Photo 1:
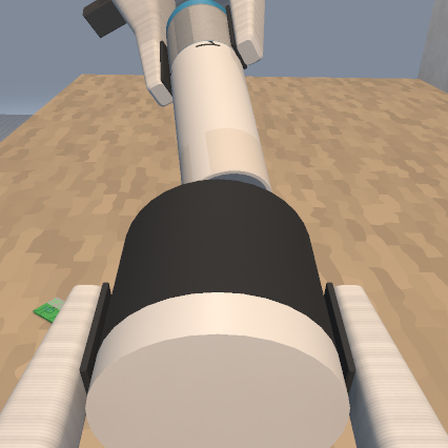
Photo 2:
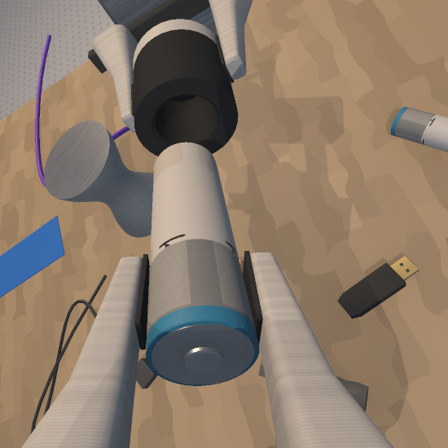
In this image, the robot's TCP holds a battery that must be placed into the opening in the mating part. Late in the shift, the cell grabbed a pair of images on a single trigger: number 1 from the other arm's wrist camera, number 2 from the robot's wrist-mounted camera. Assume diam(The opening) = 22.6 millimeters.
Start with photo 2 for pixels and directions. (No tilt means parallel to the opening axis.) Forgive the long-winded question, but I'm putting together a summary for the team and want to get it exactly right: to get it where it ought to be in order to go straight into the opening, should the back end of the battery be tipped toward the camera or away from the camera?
Away
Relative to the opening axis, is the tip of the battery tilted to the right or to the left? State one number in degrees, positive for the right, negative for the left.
0
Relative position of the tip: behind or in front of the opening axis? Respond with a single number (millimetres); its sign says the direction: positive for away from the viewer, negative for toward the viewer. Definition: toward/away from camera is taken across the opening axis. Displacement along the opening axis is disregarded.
1.0
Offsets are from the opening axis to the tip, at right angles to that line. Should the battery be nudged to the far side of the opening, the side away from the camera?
No
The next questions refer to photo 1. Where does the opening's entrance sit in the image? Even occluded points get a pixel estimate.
[217, 261]
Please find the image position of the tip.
[228, 202]
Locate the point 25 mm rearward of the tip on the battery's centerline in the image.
[216, 129]
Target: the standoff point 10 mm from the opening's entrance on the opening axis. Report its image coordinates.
[217, 231]
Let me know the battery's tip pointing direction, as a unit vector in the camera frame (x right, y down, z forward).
[0.12, 0.84, -0.53]
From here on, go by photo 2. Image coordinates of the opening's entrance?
[186, 124]
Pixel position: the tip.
[185, 171]
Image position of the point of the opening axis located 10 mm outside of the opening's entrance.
[189, 143]
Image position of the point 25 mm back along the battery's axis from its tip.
[189, 215]
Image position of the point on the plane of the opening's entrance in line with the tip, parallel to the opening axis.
[180, 127]
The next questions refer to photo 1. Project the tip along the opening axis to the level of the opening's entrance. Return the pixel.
[230, 261]
